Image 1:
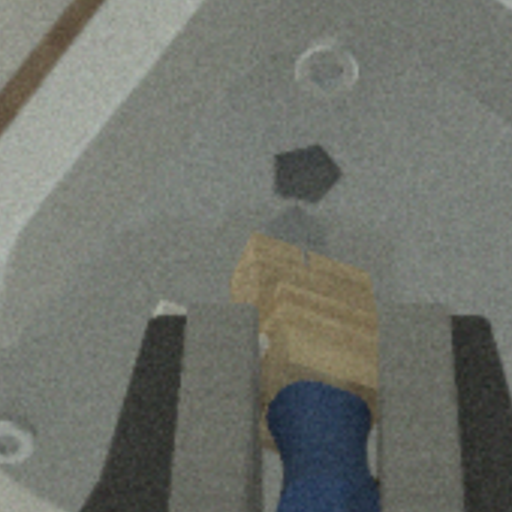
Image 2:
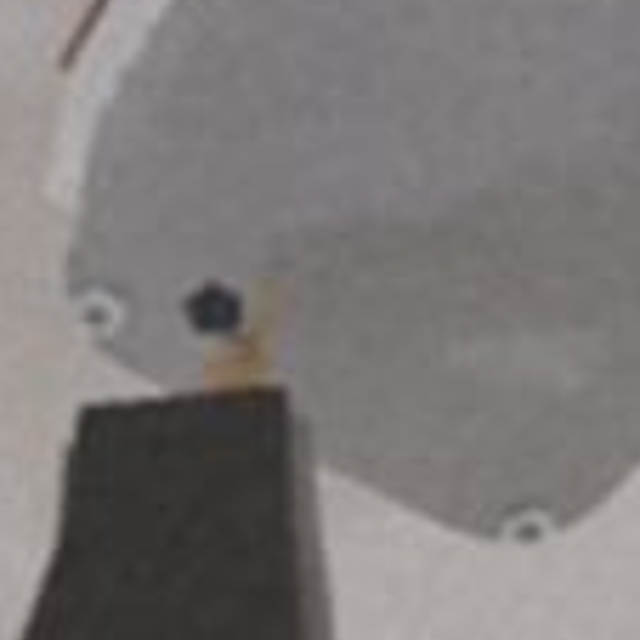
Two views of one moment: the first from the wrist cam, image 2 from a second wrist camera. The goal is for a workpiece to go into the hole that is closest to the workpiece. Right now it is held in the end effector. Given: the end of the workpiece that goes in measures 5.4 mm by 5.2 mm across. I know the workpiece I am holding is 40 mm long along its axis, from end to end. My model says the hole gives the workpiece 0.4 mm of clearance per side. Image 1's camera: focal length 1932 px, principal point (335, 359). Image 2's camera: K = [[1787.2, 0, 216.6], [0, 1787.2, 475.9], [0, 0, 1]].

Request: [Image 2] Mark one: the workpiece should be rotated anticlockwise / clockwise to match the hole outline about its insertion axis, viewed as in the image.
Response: clockwise
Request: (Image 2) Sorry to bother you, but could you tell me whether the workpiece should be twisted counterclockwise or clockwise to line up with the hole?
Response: Clockwise
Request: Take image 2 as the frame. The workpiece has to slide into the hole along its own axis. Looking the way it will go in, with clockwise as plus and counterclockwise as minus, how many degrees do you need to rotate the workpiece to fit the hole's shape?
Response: +13.0°
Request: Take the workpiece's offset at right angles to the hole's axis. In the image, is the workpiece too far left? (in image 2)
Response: No
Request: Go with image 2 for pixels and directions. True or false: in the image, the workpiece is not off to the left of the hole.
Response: True
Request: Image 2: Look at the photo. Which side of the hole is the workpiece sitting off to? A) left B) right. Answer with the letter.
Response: B
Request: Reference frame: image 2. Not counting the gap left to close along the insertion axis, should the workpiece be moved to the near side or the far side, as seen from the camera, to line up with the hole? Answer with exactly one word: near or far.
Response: near
